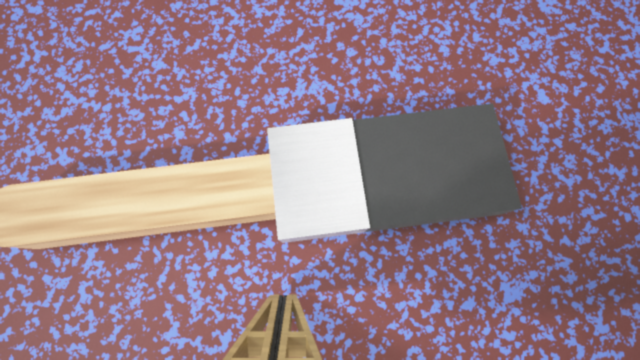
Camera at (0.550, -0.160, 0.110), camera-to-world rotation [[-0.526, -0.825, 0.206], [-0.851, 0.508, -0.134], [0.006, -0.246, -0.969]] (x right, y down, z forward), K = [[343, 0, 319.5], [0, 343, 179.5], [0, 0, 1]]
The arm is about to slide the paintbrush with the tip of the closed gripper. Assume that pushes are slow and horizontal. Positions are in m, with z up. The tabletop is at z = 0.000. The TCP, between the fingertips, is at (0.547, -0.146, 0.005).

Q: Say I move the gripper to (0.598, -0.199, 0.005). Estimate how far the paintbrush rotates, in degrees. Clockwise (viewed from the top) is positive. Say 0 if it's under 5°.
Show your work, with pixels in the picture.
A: The push goes from (283, 300) to (340, 79).
In the picture, it goes mostly up.
The center of mass is at (285, 185).
The push's line passes right of the center of mass.
Pushing up, right of the center of mass, turns it counterclockwise.
Answer: -28

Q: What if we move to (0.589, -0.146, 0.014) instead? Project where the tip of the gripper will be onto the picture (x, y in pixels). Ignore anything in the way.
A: (207, 173)
